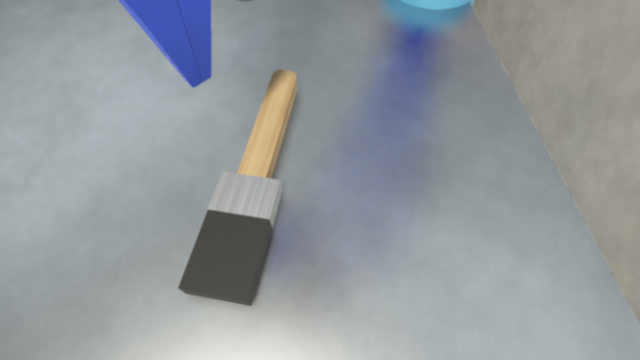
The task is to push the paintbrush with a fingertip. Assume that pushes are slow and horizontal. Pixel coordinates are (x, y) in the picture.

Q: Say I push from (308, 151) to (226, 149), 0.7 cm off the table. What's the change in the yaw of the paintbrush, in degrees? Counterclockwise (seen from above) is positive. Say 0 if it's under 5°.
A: 27
